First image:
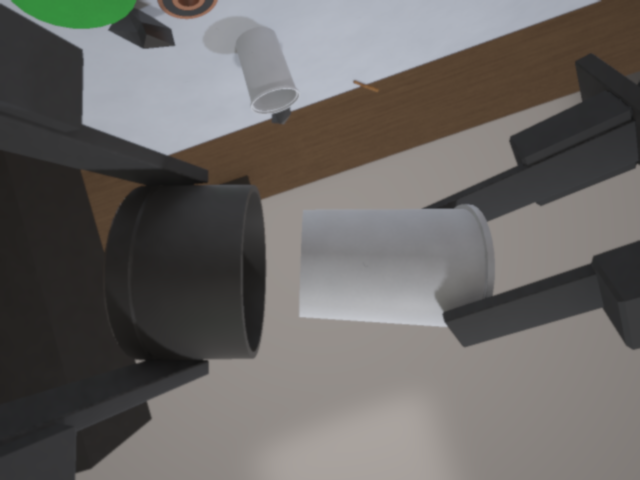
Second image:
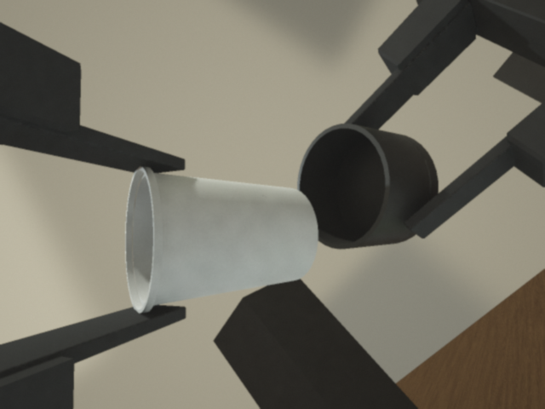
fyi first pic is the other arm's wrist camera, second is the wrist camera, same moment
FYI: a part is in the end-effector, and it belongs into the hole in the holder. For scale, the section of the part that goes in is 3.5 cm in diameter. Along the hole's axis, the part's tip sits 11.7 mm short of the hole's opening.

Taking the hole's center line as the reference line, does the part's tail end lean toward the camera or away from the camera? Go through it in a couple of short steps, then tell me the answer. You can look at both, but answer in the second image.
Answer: If it were straight, the part would be seen about 53° from end-on
It's seen about 55° from end-on
Its tail end leans 55 - 53 = 2° away from the camera, so its tip points toward the camera
Answer: Away
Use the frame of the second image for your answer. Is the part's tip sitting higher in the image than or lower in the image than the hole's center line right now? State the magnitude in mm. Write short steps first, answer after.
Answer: Tip at (288, 233), hole at (336, 186)
Gap along the axis ≈ 11.7 mm
Pushed straight in, it lands at (311, 232)
Its miss has a component of 45.3 px down in the image
Scale that way ≈ 2.59 px/mm
Offset = 45.3 / 2.59 = 17.5 mm
Answer: Lower, 17.5 mm
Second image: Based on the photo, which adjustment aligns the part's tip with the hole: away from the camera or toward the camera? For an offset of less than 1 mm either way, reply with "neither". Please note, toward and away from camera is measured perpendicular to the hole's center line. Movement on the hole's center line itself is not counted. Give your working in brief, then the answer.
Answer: The second image: tip at (288, 233), hole at (336, 186)
The first image: tip at (301, 262), hole at (256, 270)
Let g be the gap along the axis, d the offset away from the second image's camera, and s the offset downward in the second image
s ≈ 17.5 mm
In the second image it looks 17.0 mm out along the axis: 0.7 g + 0.71 d - 0.07 s = 17.0
In the first image it looks 14.7 mm out along the axis: 0.99 g + 0.1 d + 0.1 s = 14.7
Solving: g = 11.6 mm, d = 14.2 mm
Answer: Toward
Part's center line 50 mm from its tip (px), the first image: (451, 267)
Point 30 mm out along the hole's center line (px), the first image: (366, 269)
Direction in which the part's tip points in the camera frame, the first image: [-1.00, -0.03, -0.03]
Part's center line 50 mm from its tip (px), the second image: (152, 237)
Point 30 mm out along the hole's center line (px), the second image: (268, 183)
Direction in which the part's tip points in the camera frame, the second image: [0.84, 0.02, 0.54]
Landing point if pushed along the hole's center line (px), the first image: (266, 263)
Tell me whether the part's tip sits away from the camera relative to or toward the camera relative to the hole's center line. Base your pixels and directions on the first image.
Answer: Away
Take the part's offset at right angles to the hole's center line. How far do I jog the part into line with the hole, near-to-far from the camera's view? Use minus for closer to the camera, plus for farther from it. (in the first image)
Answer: -22.4 mm
